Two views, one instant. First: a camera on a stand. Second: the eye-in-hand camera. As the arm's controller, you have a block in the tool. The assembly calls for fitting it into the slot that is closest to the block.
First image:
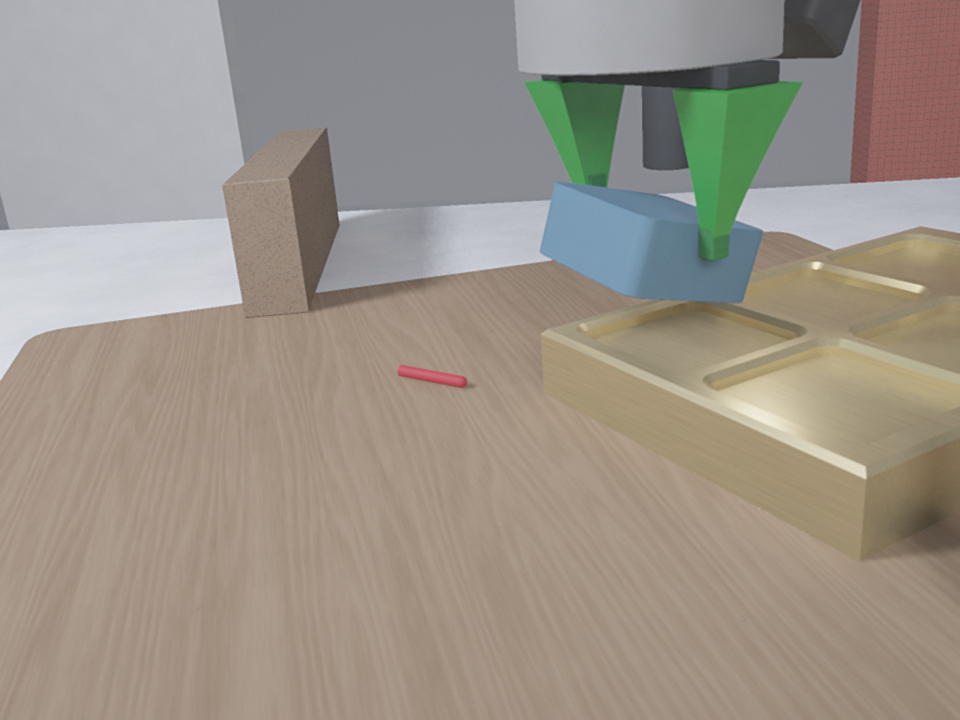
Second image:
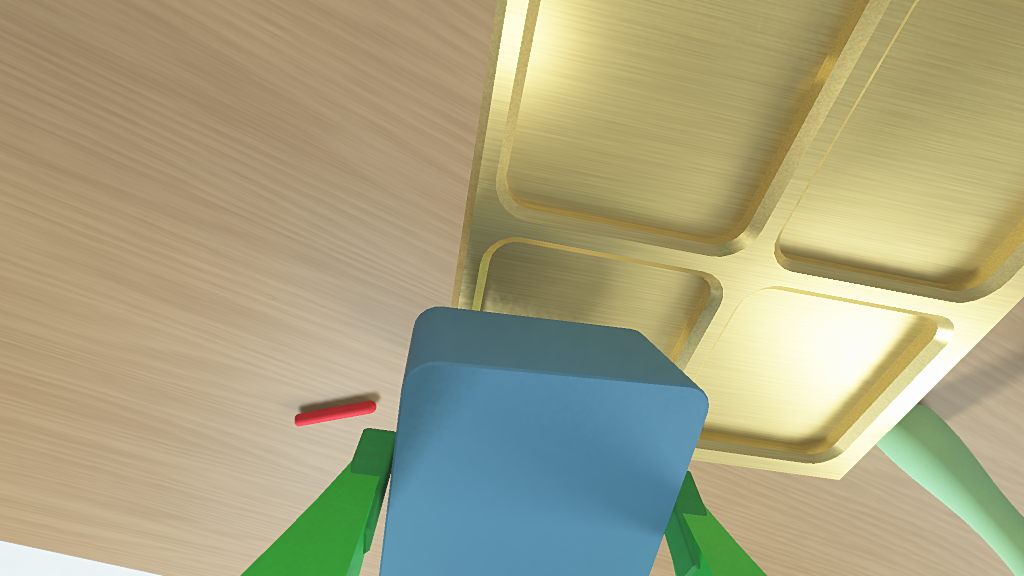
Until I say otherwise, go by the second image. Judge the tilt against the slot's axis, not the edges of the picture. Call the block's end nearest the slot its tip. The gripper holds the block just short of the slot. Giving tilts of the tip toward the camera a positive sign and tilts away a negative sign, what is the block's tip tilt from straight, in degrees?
-12°
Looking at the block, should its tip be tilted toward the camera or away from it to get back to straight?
toward
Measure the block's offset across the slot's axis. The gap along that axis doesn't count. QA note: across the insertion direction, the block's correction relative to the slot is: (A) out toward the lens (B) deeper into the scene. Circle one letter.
A
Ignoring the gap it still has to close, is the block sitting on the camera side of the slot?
No
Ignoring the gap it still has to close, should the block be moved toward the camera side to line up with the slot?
Yes
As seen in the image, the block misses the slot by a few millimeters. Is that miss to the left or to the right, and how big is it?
To the left, 16 mm
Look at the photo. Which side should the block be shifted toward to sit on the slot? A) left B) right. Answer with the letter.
B
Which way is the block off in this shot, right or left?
It's off to the left.
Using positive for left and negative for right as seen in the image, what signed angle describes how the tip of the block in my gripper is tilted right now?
10°
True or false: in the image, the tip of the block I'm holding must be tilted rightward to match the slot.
True
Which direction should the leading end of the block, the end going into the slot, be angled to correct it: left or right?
right
